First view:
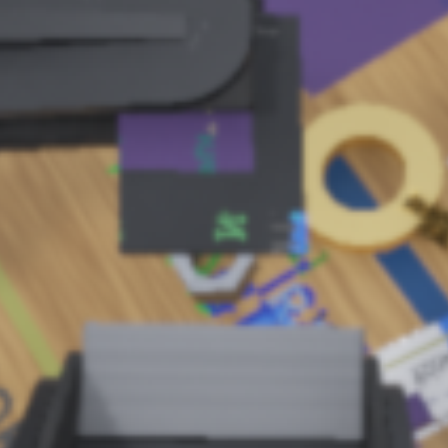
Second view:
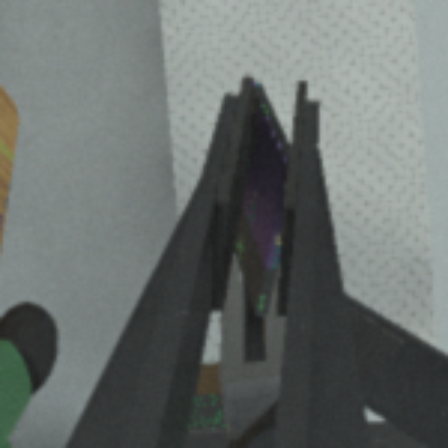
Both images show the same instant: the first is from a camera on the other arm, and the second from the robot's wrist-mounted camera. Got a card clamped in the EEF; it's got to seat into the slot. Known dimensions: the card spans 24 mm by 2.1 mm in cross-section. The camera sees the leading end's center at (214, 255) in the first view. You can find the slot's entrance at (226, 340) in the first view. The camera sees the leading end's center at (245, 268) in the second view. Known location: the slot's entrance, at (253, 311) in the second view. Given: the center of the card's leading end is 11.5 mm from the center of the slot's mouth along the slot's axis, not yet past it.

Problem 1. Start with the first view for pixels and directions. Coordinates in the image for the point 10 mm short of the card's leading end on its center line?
(212, 178)
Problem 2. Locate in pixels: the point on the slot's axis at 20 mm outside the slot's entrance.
(230, 193)
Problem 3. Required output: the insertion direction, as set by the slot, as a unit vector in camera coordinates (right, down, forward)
[-0.01, 0.93, -0.36]
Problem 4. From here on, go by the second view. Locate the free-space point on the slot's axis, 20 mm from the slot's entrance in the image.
(242, 223)
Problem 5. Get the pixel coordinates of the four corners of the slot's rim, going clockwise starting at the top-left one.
(241, 267), (261, 265), (265, 360), (243, 362)
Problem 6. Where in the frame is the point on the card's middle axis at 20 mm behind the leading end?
(262, 178)
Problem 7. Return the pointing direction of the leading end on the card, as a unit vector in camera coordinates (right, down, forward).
[-0.20, 0.88, 0.43]
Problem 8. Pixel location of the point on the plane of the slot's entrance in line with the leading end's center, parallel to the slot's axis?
(251, 318)
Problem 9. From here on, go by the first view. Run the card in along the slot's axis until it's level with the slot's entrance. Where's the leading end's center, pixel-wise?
(211, 340)
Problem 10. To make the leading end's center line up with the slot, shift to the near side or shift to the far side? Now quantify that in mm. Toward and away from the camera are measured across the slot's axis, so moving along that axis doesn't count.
0.4 mm to the near side
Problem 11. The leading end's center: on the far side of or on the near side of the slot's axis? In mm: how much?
0.4 mm to the far side
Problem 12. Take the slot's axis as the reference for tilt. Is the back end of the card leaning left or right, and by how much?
Left, 3°
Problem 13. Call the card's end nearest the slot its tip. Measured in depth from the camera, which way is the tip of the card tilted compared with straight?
Away from the camera
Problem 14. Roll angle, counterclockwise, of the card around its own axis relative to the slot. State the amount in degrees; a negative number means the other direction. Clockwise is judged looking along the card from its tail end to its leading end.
13
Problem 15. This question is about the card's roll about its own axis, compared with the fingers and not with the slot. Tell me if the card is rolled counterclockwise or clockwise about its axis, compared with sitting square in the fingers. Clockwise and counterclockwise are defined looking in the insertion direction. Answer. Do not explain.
counterclockwise
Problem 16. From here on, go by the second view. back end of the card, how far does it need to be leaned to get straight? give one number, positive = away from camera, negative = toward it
+4°
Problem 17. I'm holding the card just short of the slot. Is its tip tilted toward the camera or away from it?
Away from the camera.
